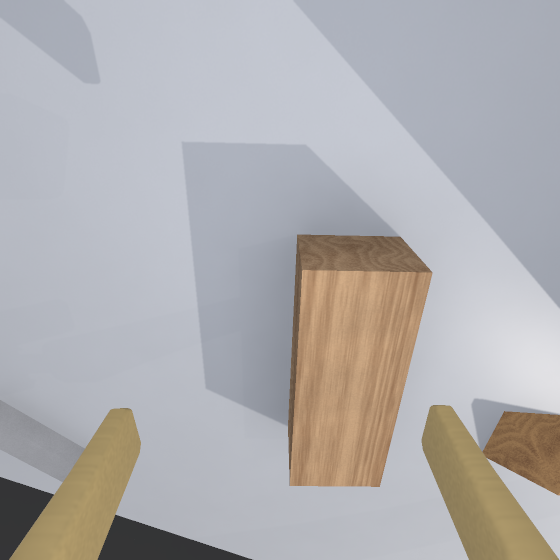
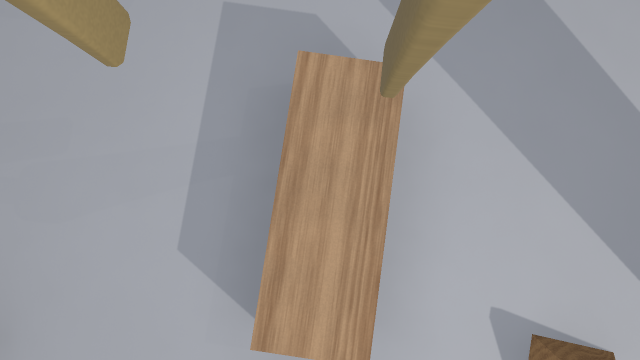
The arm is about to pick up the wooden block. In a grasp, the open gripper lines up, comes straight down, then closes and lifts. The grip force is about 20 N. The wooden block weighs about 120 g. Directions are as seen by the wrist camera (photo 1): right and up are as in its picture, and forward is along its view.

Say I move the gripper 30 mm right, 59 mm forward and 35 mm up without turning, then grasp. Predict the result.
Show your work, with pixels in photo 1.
Open fingertips: (261, 290) and (437, 288)
Their height above the table: 14 mm
Way in: clear.
The fingers overlap it by 23 mm from their tips.
Width at the pads: 46 mm
Once gripped, the pads press on it head-on.
Weight: about 120 g
Center of mass: (341, 369), 41 mm horizontally from the middle of where it's gripped
The pads can hold that.
Answer: It's held firmly, and lifts cleanly.

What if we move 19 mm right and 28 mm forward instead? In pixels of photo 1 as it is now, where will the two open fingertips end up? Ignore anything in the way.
(225, 393) and (448, 391)

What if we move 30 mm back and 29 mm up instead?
(65, 338) and (493, 334)

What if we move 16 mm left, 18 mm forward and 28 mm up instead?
(108, 314) and (349, 312)

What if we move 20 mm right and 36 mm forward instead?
(229, 386) and (438, 384)

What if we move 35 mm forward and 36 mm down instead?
(175, 486) and (385, 484)

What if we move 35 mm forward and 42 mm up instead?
(175, 271) and (385, 269)

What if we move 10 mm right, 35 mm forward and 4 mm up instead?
(203, 375) and (413, 373)
